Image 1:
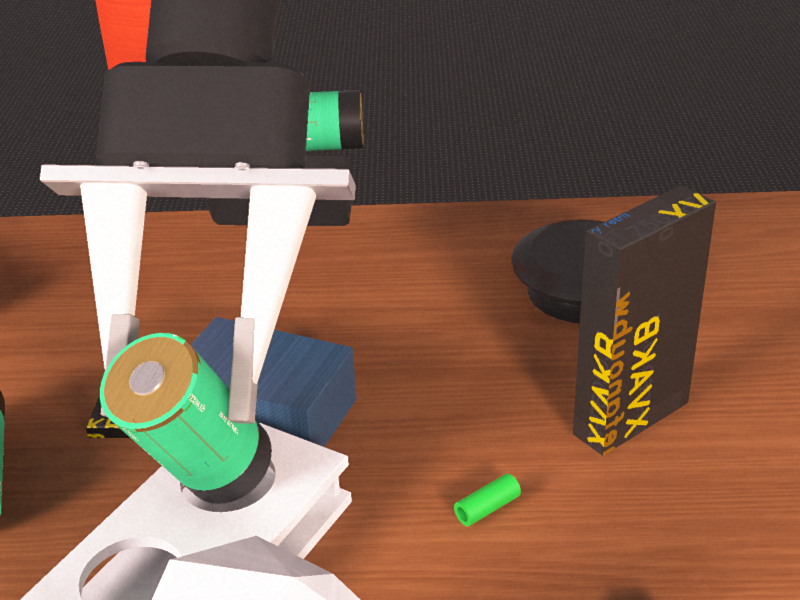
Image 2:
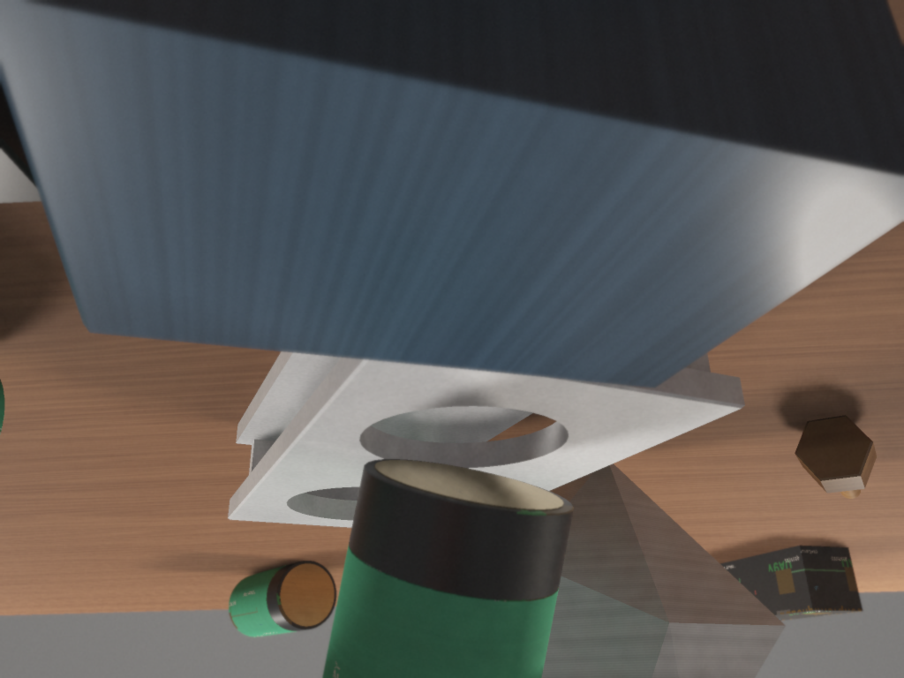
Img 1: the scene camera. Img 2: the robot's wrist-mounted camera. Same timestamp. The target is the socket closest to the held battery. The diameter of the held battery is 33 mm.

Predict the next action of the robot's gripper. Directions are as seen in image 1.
Swing the held battery's rear end 19 degrees right and 18 degrees farther from the camera, pivoting on its tip. Move the held battery 1.1 mm left and 1.3 mm closer to the camera. Then slide it straight in.
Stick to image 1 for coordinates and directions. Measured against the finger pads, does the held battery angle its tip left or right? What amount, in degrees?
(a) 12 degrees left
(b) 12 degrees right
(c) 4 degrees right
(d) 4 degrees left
b
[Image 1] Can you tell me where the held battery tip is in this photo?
[228, 459]
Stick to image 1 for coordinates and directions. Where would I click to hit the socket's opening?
[228, 477]
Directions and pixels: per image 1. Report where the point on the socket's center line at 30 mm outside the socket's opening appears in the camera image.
[216, 412]
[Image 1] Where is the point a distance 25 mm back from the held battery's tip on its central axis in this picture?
[197, 429]
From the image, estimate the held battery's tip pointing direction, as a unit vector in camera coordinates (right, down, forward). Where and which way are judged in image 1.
[0.28, 0.52, 0.81]
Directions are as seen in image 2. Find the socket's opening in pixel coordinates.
[464, 441]
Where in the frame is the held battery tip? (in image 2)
[468, 482]
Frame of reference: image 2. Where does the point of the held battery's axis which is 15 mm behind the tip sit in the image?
[450, 577]
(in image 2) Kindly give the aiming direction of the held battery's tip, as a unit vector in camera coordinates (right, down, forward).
[0.19, -0.98, 0.02]
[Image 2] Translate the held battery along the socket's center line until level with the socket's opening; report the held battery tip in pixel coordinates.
[467, 438]
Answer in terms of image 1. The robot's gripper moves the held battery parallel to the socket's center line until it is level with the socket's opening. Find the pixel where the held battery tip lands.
[230, 474]
